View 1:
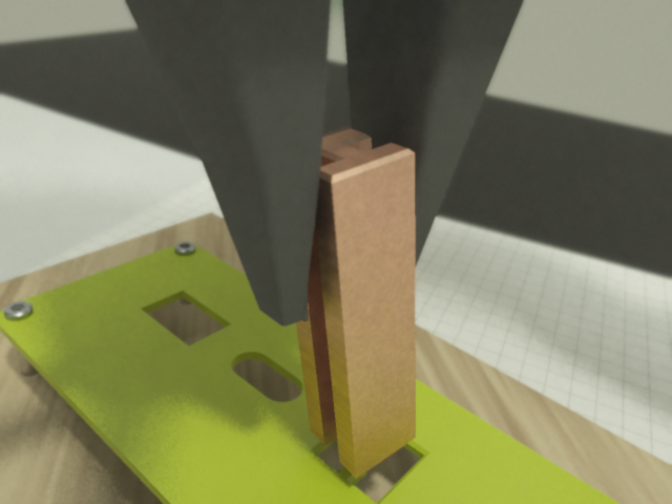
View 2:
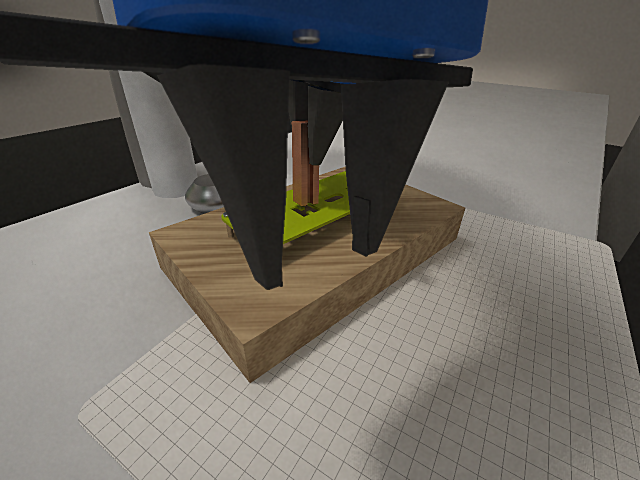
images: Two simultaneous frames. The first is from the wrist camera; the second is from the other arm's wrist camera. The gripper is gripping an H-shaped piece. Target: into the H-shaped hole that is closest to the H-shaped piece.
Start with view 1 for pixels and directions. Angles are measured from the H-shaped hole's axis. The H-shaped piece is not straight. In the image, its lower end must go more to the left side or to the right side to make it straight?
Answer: left
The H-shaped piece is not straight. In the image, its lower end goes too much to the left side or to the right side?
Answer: right
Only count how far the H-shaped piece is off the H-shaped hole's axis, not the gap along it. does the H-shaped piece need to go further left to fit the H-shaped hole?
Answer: no
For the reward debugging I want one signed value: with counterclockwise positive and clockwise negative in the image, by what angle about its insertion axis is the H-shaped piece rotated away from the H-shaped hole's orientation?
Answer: -12°
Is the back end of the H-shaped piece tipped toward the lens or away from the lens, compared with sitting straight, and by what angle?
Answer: Toward the lens, 3°
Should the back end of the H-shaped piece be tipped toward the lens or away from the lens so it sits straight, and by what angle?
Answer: Away from the lens, 3°
